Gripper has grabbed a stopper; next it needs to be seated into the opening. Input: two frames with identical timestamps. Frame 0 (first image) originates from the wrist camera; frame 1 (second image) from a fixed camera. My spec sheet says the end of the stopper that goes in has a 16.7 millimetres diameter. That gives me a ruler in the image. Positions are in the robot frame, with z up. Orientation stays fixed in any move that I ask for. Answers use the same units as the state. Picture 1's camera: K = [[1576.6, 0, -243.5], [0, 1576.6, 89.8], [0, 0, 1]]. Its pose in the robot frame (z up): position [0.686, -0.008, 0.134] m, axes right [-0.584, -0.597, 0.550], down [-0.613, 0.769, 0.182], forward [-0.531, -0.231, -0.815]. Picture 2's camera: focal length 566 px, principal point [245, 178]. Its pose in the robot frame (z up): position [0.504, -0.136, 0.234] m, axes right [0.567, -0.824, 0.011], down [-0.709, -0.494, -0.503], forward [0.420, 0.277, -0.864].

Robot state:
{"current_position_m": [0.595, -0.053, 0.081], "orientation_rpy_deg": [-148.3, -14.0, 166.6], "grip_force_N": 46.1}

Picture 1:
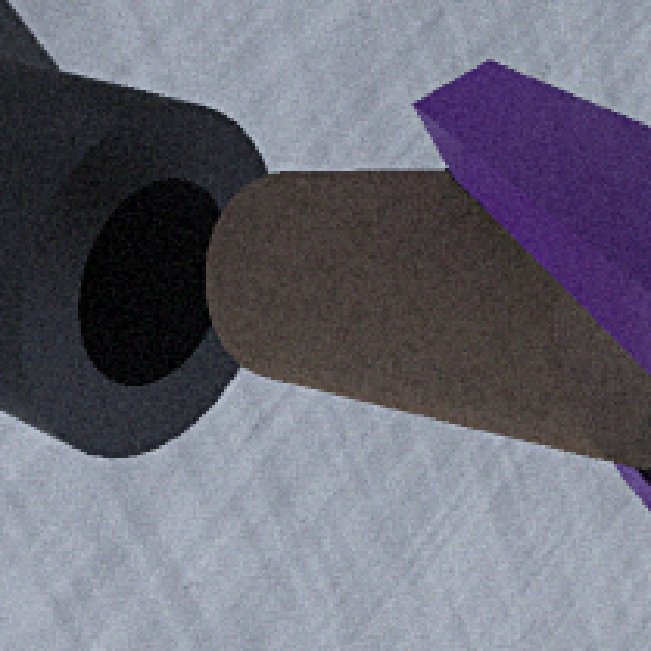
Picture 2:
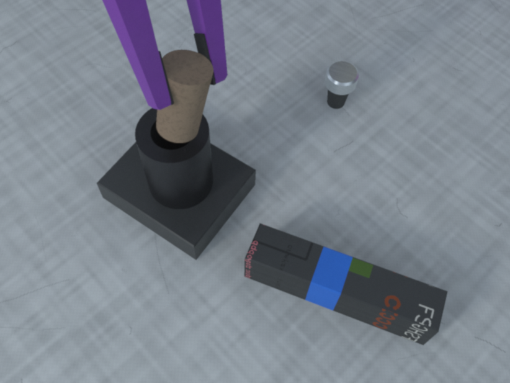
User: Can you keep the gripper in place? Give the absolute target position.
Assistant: [0.595, -0.053, 0.081]

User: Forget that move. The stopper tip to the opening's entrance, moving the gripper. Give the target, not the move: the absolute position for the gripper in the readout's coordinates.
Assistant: [0.596, -0.048, 0.073]
